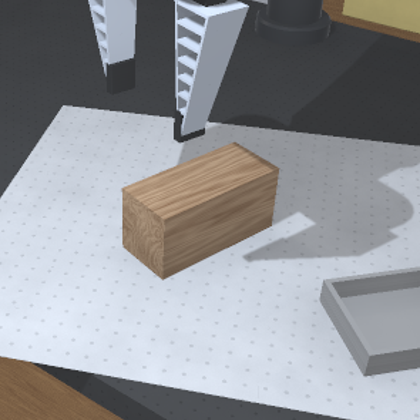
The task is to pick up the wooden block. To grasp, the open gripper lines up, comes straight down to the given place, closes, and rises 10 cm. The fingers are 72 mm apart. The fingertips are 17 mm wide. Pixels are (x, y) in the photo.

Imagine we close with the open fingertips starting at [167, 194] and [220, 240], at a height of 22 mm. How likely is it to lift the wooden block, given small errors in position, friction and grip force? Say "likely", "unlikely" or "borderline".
likely
